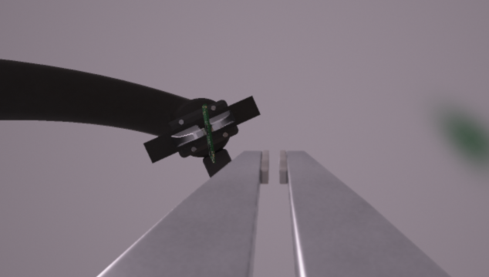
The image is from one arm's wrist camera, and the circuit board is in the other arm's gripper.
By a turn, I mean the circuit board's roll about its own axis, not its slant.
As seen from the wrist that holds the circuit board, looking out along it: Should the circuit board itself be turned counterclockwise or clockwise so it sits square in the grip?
Clockwise
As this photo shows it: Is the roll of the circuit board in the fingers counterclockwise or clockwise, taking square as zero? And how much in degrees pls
Clockwise, 15 degrees
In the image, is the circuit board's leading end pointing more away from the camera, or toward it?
Toward
